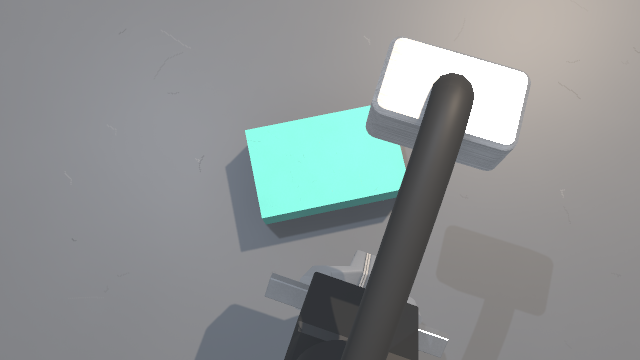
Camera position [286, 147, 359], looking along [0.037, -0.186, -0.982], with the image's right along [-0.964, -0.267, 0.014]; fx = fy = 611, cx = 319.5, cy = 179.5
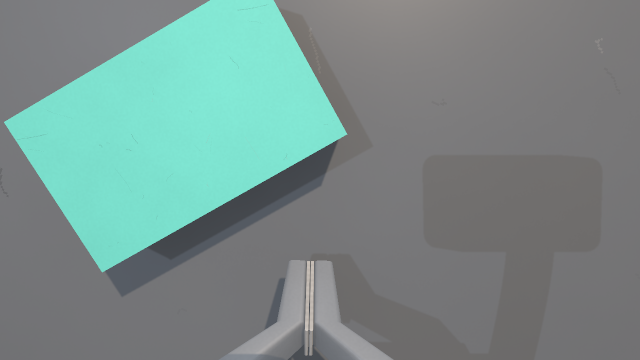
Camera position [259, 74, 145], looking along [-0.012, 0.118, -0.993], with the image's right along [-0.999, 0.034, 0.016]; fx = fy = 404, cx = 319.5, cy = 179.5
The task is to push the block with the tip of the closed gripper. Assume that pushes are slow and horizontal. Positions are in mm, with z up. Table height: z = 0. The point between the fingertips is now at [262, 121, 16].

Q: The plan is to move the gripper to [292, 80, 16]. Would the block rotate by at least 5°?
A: No.

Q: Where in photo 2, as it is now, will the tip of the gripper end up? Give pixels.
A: [211, 153]

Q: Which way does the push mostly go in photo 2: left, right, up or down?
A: up

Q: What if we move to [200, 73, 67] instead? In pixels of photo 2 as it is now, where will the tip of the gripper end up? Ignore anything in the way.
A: [622, 116]

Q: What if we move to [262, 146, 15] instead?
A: [312, 343]

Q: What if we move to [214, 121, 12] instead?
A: [450, 264]
